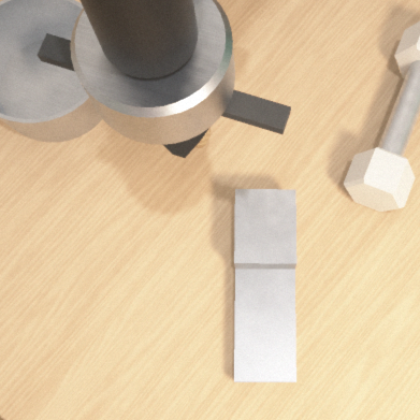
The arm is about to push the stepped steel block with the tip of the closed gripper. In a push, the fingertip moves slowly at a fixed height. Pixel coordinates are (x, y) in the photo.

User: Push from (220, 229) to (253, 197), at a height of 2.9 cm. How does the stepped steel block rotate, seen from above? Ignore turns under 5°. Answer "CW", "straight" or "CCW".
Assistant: CW
